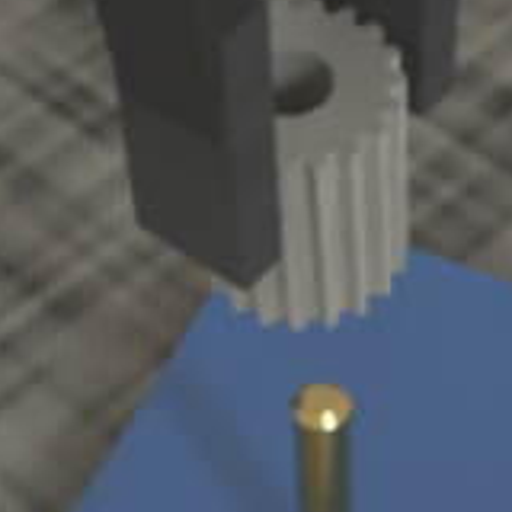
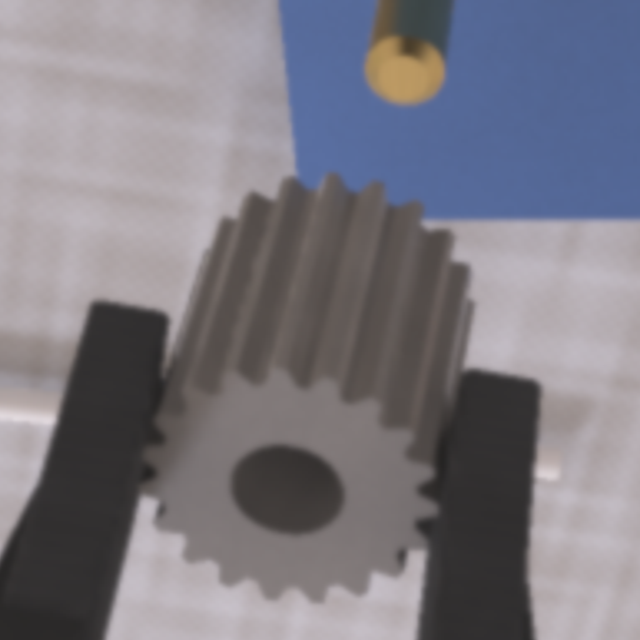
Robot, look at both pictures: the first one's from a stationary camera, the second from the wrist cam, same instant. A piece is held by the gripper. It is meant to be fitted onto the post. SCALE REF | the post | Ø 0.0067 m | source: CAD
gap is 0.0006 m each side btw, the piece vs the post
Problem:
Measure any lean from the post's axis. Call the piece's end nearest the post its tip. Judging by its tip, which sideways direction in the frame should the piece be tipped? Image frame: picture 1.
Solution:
Left

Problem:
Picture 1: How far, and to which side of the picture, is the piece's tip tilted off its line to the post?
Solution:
1.6° to the right

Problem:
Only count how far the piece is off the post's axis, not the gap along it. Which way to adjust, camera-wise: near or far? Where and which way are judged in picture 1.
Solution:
Far.

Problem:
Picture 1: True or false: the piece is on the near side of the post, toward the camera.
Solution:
True

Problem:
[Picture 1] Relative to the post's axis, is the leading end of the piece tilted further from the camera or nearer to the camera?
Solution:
Further

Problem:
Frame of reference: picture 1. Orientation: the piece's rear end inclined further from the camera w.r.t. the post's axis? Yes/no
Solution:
No
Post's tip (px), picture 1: (320, 399)
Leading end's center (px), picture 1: (304, 245)
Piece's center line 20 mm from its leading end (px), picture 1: (292, 111)
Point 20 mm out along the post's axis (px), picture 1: (316, 289)
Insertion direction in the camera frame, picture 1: [0.04, 0.53, 0.85]
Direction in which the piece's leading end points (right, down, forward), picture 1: [0.06, 0.50, 0.86]
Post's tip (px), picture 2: (403, 78)
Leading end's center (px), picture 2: (338, 289)
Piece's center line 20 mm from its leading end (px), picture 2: (296, 455)
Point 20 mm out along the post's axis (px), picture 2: (381, 214)
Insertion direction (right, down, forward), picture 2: [0.09, -0.63, 0.77]
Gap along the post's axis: 0.030 m
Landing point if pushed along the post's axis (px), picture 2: (375, 79)
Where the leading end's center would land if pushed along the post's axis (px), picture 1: (312, 414)
